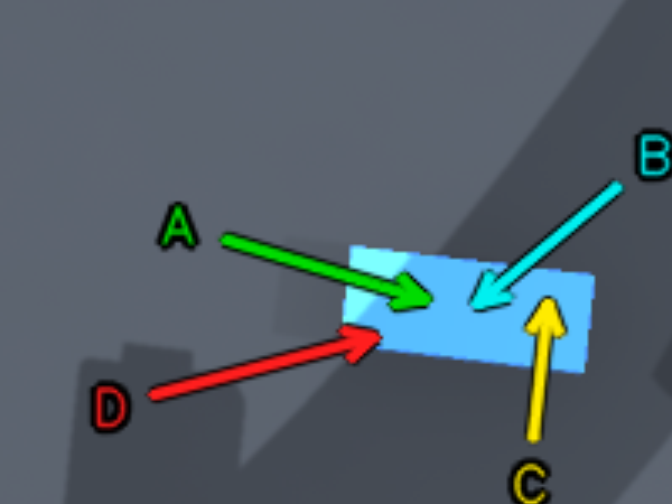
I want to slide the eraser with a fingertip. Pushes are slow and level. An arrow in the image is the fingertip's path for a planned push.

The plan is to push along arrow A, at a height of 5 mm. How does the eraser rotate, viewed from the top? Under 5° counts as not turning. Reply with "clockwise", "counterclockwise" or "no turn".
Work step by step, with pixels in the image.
The push goes from (226, 239) to (424, 299).
In the image, it goes mostly right.
The center of mass is at (466, 310).
The push's line passes through the center of mass.
Pushing right, through the center of mass, slides it with almost no turn.
Answer: no turn
